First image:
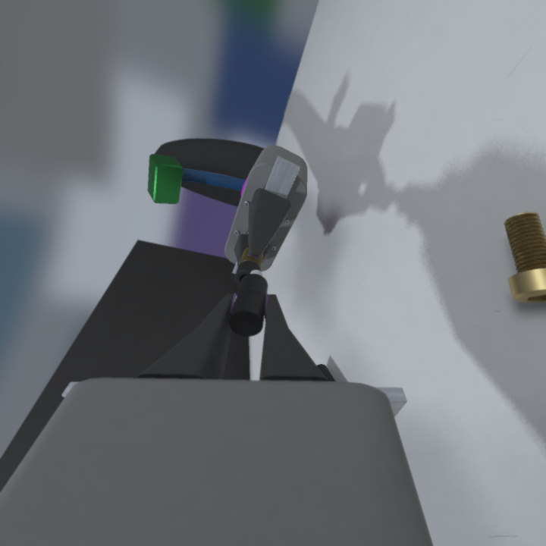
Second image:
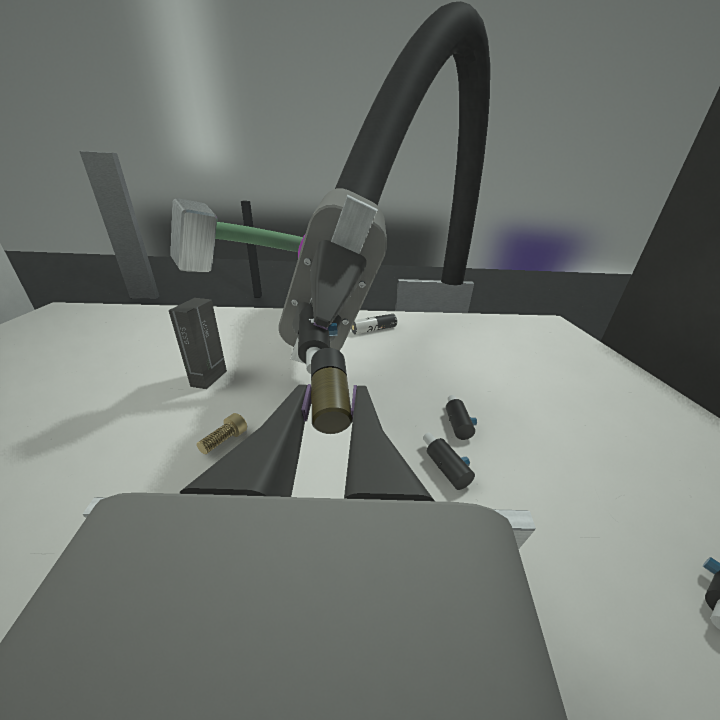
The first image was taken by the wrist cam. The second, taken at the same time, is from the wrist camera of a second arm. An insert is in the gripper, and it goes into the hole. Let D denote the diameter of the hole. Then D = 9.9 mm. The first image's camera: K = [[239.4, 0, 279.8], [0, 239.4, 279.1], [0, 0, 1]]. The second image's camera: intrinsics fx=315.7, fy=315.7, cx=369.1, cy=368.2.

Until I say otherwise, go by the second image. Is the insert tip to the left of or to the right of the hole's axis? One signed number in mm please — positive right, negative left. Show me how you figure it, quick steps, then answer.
Leading end at [314, 368], hole at [328, 360]
Gap along the axis ≈ 0.2 mm
Pushed straight in, it lands at [314, 369]
Its miss has a component of 13.9 px left
Scale that way ≈ 1.94 px/mm
Offset = 13.9 / 1.94 = 7.2 mm
So: -7.2

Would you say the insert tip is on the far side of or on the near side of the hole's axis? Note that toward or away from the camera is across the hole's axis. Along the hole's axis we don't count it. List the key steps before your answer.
The second image: leading end at [314, 368], hole at [328, 360]
The first image: leading end at [256, 274], hole at [246, 280]
Let g be the gap along the axis, d the offset away from the second image's camera, and s the offset to the right in the second image
s ≈ -7.1 mm
In the second image it looks -3.9 mm out along the axis: 0.64 g - 0.77 d - 0.03 s = -3.9
In the first image it looks 5.8 mm across the axis (right is positive): 1.0 d - 0.04 s = 5.8
Solving: g = 0.2 mm, d = 5.5 mm
So: far side
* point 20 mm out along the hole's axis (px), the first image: [241, 297]
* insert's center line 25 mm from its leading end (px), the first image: [252, 295]
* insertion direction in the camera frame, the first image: [0.02, -0.53, 0.85]
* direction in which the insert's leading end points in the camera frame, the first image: [0.02, -0.53, 0.85]
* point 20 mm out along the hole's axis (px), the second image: [326, 337]
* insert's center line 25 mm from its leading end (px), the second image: [314, 340]
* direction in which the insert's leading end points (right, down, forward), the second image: [0.14, 0.66, -0.74]
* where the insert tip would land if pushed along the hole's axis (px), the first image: [256, 274]
